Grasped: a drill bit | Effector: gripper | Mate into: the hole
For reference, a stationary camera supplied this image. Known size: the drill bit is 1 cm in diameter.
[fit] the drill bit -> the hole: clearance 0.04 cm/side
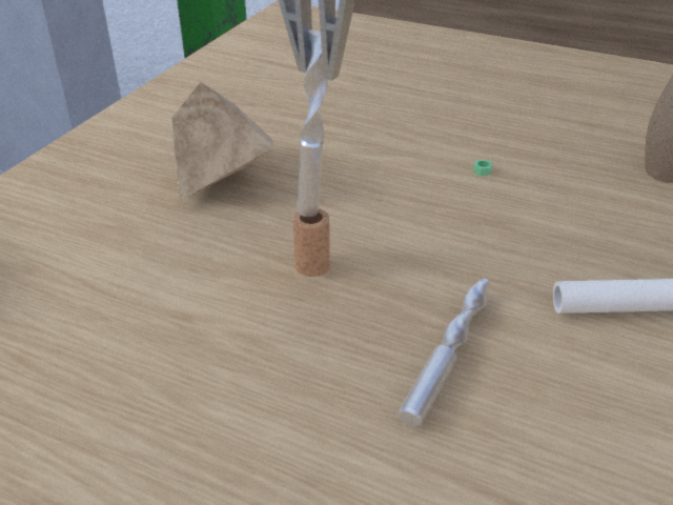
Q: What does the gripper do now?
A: Swing the drill bit's back end 4 deg to the left and 3 deg away from the viewer, pivoting on its leading end. Shift the drill bit 1.6 mm to the right and 3.7 mm toward the viewer. Then push it straight in.
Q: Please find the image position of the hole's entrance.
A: (311, 217)
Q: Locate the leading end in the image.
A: (307, 212)
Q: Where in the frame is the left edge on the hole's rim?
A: (299, 217)
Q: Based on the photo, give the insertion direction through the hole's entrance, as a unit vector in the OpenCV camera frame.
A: [0.00, 0.80, 0.60]
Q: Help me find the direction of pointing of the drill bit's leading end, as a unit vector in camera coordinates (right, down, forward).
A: [-0.07, 0.76, 0.64]
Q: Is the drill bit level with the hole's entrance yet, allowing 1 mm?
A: yes
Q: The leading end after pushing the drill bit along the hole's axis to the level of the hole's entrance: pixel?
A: (307, 212)
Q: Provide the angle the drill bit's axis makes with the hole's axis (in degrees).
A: 5 deg
